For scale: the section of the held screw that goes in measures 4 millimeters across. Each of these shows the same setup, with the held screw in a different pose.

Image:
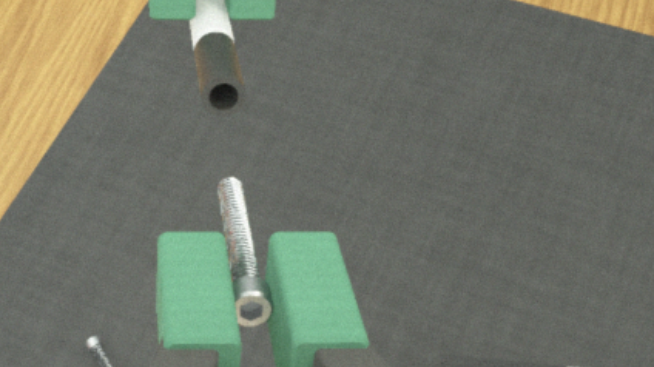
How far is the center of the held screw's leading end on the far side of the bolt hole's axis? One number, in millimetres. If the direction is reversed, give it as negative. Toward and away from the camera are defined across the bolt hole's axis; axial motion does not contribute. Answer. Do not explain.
1.0
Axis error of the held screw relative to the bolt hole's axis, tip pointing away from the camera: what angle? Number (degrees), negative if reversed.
0
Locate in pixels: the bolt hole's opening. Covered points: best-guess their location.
(223, 96)

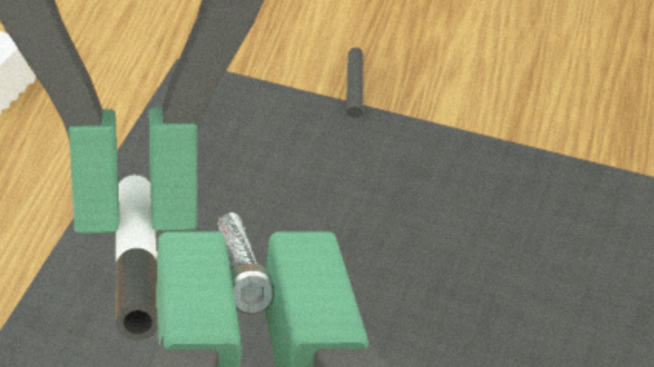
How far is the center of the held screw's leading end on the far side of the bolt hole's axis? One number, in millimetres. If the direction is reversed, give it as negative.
-25.8
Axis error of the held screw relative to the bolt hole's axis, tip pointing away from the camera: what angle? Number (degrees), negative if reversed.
12
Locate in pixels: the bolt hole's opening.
(137, 322)

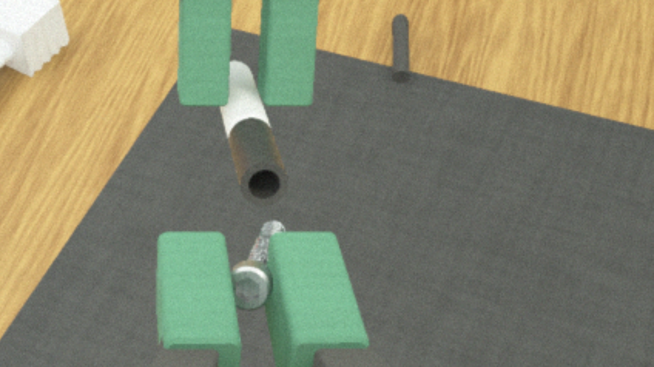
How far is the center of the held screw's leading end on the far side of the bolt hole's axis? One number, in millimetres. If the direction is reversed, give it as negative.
3.8
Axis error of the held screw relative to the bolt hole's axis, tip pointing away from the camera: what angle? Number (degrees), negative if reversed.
17
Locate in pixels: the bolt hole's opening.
(264, 184)
